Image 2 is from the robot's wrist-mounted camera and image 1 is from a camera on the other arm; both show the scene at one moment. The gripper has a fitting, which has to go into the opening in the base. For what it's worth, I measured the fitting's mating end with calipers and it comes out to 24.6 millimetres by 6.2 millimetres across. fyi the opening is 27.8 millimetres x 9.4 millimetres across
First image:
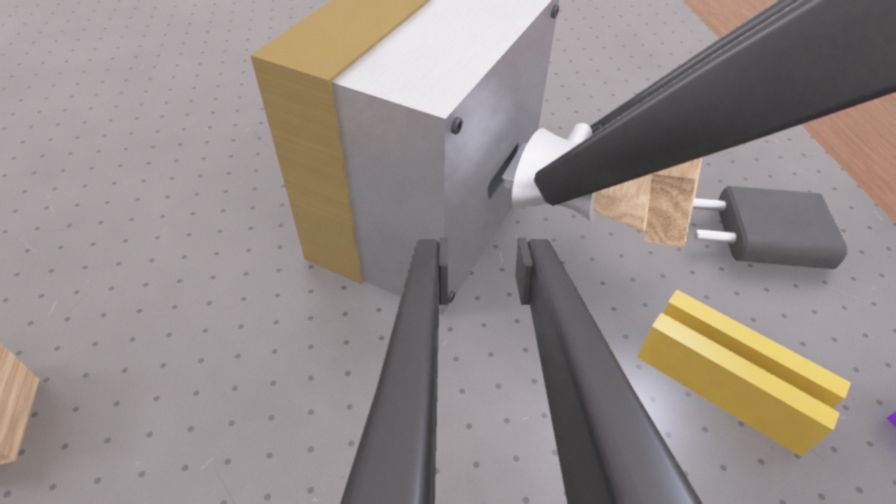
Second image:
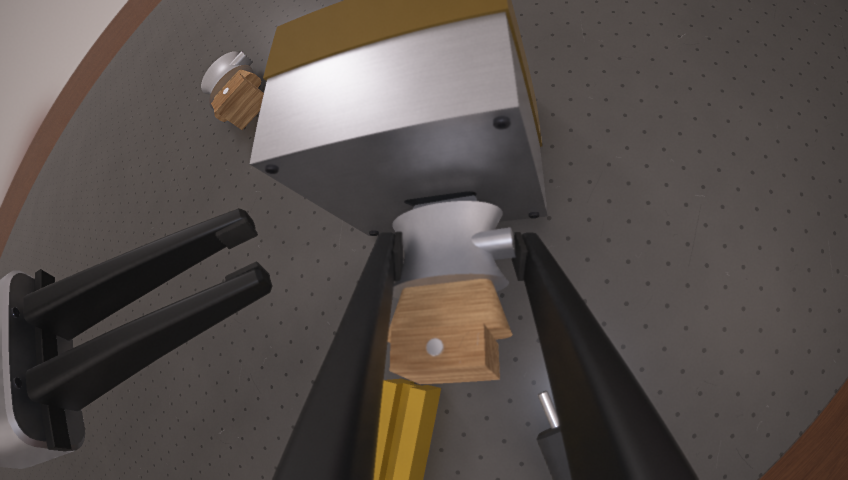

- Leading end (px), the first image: (513, 166)
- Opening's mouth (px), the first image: (502, 172)
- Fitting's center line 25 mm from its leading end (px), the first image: (579, 174)
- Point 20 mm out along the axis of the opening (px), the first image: (552, 189)
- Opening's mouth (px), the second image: (441, 200)
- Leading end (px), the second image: (446, 204)
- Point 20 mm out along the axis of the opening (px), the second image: (442, 250)
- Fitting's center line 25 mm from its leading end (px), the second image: (447, 264)
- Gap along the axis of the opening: 3.0 mm
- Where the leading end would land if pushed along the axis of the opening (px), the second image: (446, 197)
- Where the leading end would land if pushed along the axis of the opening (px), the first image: (506, 163)
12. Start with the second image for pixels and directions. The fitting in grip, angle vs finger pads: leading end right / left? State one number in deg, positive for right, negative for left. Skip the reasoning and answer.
0
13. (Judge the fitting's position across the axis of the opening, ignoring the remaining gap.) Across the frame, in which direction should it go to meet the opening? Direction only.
left
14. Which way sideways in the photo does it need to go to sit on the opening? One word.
left
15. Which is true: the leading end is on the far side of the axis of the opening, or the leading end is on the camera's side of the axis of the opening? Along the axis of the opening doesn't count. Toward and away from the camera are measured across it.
Camera's side
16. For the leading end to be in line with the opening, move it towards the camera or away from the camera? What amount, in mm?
3.1 mm away
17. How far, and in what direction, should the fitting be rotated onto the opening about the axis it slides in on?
2 degrees counterclockwise
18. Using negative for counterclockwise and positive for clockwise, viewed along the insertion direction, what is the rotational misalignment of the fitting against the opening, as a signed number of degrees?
+2°
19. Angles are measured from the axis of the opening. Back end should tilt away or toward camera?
away
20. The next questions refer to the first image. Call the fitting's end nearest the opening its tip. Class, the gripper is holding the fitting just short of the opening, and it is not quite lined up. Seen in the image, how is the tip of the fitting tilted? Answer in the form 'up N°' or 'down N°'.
down 11°
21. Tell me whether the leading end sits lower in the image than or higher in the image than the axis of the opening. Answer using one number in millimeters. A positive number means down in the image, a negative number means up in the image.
-3.5
